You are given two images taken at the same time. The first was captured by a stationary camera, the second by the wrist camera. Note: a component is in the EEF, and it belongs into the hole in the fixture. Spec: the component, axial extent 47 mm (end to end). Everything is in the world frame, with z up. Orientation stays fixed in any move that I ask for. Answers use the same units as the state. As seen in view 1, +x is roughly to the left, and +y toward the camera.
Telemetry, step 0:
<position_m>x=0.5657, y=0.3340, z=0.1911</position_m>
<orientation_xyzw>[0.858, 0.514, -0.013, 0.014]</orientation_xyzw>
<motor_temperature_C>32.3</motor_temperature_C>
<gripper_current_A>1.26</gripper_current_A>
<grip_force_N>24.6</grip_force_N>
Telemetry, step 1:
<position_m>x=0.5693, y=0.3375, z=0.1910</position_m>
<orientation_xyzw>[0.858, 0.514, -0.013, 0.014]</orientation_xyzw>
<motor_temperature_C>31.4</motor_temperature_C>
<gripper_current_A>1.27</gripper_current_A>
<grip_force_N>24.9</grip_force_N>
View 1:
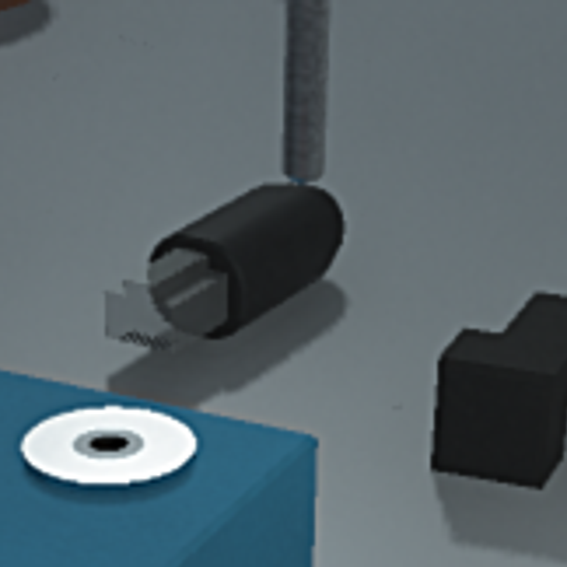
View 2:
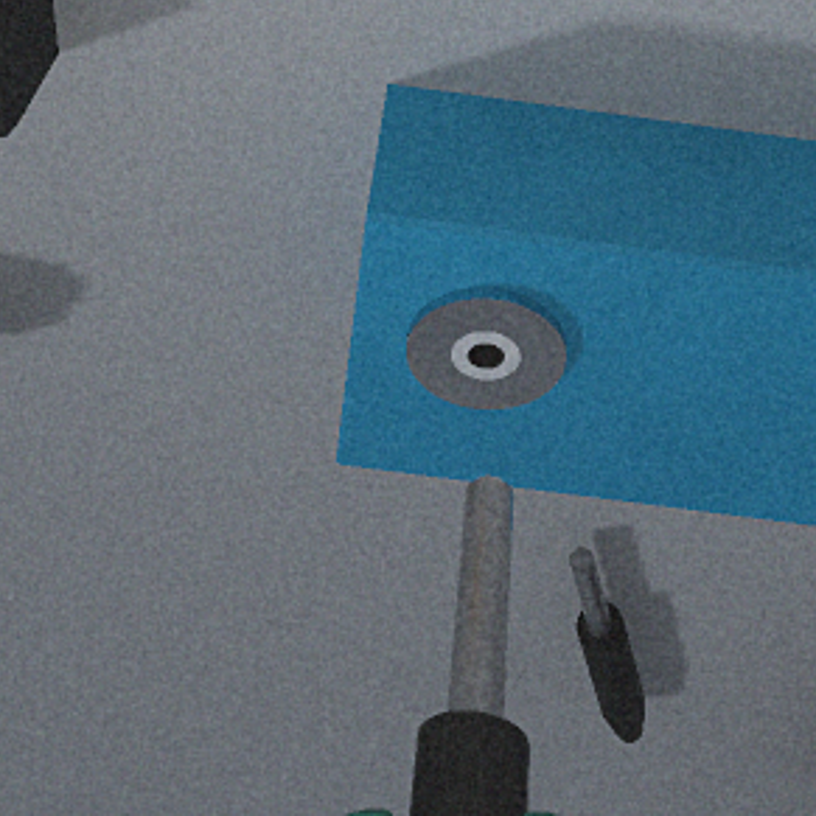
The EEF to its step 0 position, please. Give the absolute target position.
x=0.5657, y=0.3340, z=0.1911
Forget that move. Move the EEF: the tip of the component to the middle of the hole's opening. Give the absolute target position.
x=0.5874, y=0.3268, z=0.1618
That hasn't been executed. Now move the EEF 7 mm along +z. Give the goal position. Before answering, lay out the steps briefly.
Now at x=0.5693, y=0.3375, z=0.1910
Move by x=0.0000, y=0.0000, z=0.0070
x: 0.5693 + 0.0000 = 0.5693
y: 0.3375 + 0.0000 = 0.3375
z: 0.1910 + 0.0070 = 0.1980
Final answer: x=0.5693, y=0.3375, z=0.1980
